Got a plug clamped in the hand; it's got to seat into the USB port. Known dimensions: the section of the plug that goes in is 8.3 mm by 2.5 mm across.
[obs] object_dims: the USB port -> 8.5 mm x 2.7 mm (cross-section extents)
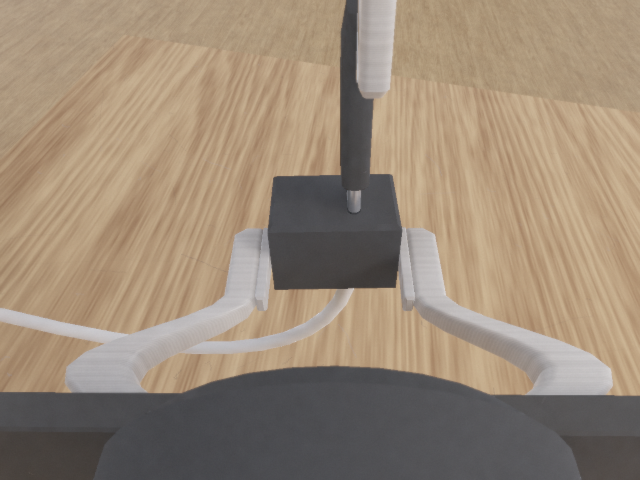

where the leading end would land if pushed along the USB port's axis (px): x=353, y=201
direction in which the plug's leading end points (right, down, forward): [0.02, 0.73, 0.68]
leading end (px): x=353, y=200
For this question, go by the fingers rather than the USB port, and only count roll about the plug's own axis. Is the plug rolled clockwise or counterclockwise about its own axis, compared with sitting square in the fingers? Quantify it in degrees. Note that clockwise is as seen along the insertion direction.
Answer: 0°
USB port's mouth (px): x=353, y=201
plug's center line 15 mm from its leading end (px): x=355, y=137
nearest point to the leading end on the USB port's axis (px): x=353, y=200
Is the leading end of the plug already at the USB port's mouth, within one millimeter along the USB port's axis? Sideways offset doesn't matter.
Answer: yes
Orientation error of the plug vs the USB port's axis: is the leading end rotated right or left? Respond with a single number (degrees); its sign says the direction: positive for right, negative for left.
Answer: 0
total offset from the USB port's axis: 0 mm
